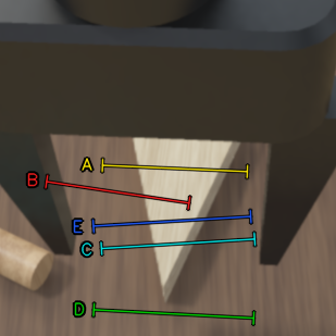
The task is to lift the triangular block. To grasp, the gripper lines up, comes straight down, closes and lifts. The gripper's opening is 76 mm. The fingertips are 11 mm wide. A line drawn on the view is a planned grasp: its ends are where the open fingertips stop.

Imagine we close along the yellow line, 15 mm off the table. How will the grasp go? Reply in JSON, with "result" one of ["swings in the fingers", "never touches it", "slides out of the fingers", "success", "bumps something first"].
{"result": "success"}
